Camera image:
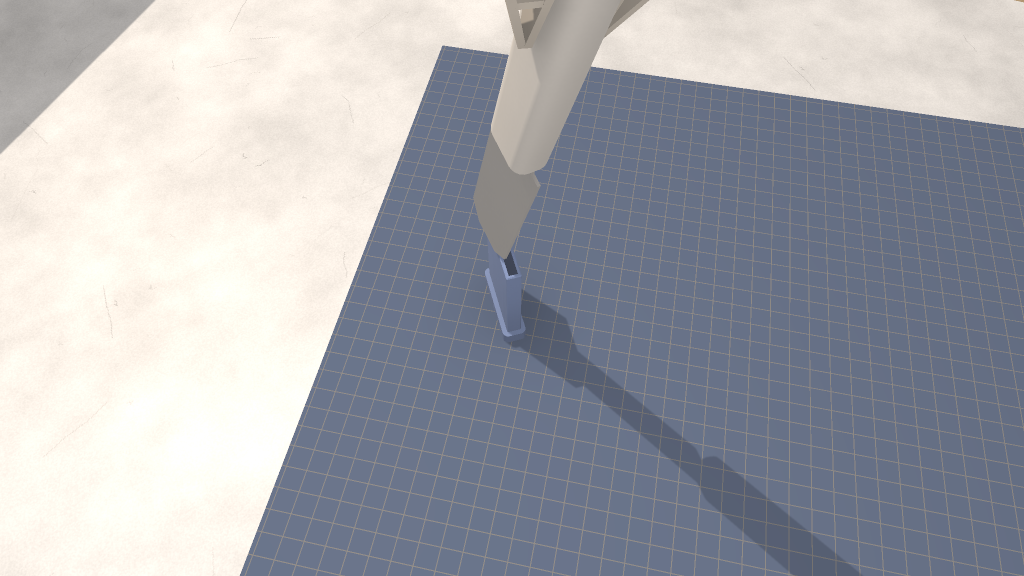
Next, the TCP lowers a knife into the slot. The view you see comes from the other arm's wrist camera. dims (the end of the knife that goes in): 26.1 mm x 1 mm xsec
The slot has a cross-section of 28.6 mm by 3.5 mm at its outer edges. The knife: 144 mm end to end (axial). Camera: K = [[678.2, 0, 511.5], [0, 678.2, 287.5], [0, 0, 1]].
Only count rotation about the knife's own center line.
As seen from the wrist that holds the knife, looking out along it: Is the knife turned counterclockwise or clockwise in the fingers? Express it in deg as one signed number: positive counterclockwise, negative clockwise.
12
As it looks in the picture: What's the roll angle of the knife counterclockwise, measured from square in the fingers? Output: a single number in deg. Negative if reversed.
12
